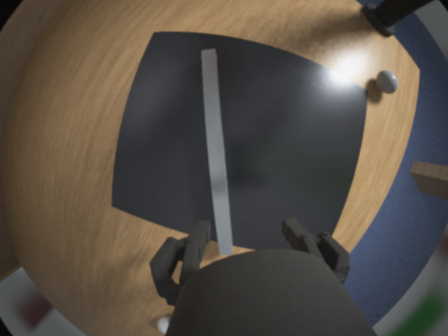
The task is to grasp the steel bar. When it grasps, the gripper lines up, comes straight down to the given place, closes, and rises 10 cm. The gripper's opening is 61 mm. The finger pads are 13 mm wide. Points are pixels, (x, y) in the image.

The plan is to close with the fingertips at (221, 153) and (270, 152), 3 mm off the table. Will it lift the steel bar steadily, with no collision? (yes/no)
no
